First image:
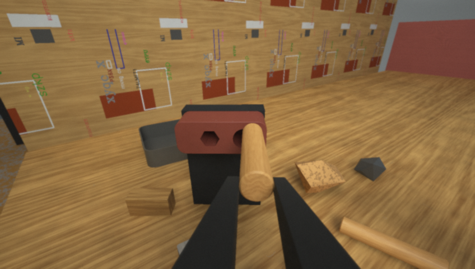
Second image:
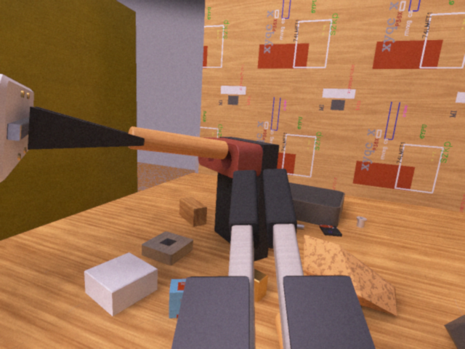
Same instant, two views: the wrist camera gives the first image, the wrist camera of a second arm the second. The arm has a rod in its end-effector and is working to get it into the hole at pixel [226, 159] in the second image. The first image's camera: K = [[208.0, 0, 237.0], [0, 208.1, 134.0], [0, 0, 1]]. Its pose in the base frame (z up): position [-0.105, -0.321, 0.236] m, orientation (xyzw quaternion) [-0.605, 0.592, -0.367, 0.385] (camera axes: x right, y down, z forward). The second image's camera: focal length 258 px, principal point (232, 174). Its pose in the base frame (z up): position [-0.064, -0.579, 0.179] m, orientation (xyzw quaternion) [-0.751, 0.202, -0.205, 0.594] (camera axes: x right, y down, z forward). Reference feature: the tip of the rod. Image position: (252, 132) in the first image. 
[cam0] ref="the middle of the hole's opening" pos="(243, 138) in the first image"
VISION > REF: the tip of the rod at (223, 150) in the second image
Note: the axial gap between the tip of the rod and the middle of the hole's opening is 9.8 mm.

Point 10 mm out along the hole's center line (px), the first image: (243, 143)
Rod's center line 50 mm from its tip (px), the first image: (253, 151)
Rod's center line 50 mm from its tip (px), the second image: (182, 144)
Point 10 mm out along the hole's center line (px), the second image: (218, 159)
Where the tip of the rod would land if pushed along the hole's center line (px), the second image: (230, 150)
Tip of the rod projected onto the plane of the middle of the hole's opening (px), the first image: (252, 128)
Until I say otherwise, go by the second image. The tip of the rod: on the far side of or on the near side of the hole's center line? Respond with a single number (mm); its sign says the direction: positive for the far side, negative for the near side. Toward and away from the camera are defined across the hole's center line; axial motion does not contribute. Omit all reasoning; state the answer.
-11
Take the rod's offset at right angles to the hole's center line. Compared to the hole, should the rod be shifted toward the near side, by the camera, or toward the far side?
Toward the far side, 11 mm.
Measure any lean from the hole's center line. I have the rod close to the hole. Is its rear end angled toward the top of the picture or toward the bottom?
Top
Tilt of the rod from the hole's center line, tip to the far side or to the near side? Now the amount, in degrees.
0 degrees
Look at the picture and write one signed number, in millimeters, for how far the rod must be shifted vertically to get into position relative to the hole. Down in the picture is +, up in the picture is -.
+11 mm
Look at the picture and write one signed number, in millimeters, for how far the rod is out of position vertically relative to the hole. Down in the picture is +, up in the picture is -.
-11 mm
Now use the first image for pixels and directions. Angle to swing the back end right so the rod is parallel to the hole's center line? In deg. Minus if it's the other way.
1
